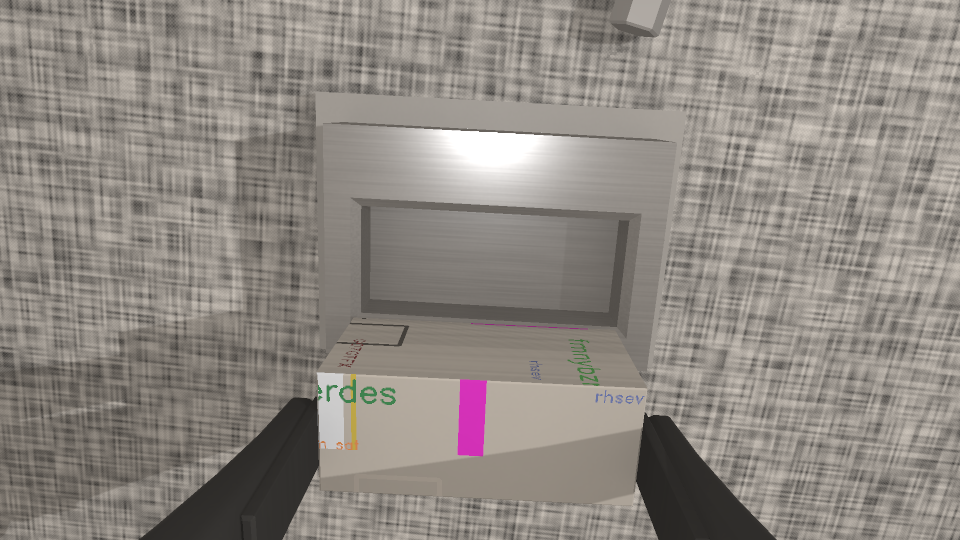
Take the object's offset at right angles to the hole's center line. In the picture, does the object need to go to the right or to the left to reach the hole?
It needs to go to the right.
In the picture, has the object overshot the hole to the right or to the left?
It has overshot to the left.
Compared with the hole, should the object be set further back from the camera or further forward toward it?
Further forward
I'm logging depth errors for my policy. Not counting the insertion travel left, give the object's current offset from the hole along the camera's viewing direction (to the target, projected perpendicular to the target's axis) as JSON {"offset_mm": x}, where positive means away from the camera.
{"offset_mm": 23.3}
